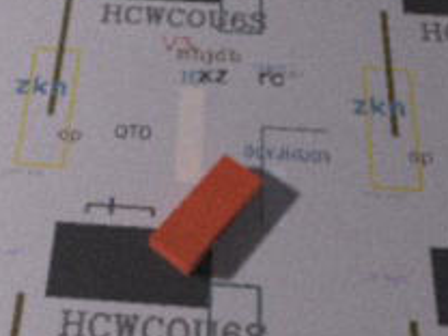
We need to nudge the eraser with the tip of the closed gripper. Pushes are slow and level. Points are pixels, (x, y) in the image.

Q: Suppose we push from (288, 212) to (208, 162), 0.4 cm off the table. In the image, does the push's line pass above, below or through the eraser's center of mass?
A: Above it

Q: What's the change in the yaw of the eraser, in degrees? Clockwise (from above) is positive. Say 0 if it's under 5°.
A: -54
